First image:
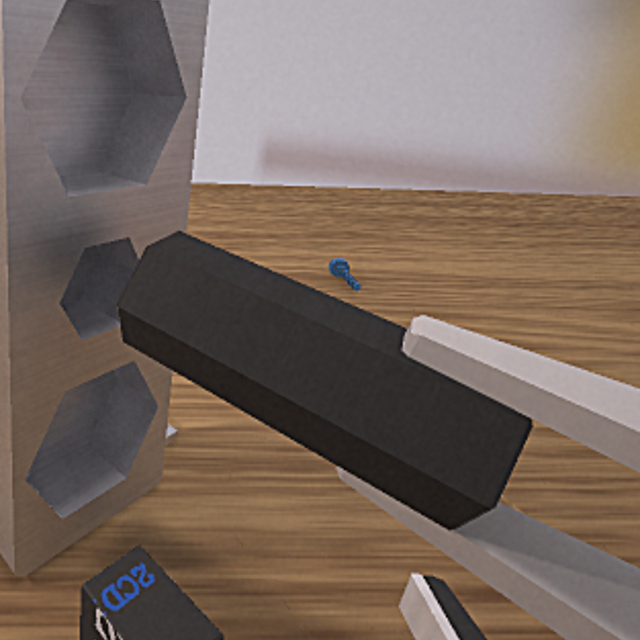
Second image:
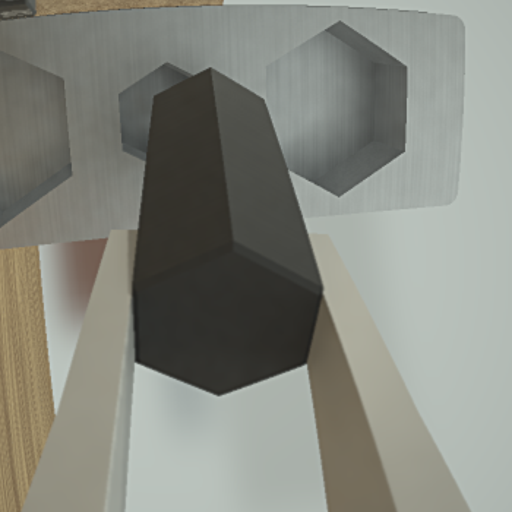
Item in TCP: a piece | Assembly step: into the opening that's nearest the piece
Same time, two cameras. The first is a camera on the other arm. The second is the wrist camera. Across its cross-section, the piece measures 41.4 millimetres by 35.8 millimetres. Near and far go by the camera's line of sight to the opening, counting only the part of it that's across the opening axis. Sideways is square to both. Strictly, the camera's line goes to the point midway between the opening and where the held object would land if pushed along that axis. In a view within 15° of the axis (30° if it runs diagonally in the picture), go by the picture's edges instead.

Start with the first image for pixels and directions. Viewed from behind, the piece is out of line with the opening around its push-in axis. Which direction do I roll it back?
Counterclockwise
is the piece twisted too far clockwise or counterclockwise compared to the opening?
clockwise
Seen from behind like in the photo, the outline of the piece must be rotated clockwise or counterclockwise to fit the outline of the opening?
counterclockwise
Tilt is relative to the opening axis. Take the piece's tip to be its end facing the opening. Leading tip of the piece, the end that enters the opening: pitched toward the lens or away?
Toward the lens
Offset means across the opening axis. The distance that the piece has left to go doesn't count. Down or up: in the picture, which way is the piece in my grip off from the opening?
up
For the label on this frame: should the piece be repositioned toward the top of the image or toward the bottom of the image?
Bottom
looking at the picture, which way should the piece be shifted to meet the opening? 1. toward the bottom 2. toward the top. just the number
1
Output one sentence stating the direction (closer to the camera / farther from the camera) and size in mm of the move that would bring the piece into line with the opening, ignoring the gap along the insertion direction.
Move it 4.8 mm farther from the camera.
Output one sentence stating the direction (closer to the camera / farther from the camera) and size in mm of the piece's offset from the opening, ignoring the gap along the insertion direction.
The piece is 4.8 mm closer to the camera.
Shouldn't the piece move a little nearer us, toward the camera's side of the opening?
No
